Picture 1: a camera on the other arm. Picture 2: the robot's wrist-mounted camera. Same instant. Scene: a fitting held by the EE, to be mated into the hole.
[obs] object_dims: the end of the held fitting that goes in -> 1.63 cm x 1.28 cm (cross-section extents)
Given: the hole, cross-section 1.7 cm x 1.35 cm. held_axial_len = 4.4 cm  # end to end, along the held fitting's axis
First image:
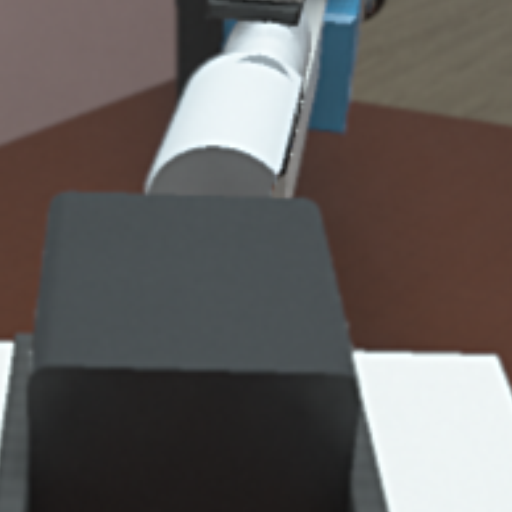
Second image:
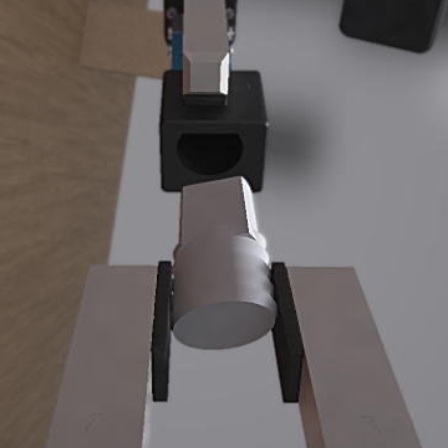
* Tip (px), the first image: x=218, y=211
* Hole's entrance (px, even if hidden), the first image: x=213, y=332
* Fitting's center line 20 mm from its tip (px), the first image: x=244, y=130
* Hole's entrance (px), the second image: x=209, y=149
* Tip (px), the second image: x=215, y=197
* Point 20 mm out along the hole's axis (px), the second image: x=211, y=200
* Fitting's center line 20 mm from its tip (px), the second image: x=218, y=246
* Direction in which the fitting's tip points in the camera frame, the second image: [0.01, -0.46, 0.89]
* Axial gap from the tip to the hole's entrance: 20.7 mm
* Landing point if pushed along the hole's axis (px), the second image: x=213, y=144
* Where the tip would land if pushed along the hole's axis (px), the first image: x=230, y=324
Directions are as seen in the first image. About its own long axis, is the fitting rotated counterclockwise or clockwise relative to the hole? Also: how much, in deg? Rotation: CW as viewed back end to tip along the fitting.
12 deg counterclockwise
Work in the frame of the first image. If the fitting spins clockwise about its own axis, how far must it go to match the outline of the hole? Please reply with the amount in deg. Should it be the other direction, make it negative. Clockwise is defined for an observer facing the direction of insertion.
12
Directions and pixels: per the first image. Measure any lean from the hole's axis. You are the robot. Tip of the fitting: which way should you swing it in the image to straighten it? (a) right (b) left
a
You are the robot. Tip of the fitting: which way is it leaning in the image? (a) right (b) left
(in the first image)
b
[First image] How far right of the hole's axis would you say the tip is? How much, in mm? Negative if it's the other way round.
1.6
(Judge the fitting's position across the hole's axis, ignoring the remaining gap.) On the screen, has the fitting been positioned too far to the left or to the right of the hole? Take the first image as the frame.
It has been positioned too far to the right.
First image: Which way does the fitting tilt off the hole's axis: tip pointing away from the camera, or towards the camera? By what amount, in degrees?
2 deg towards
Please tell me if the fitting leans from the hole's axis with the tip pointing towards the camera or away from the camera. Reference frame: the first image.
Towards
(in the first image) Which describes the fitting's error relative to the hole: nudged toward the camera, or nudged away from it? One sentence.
It's nudged toward the camera.
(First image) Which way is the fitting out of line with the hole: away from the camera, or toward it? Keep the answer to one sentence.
It is out of line toward the camera.
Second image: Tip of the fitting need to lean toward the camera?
Yes
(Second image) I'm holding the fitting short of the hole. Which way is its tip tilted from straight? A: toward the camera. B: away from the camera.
B
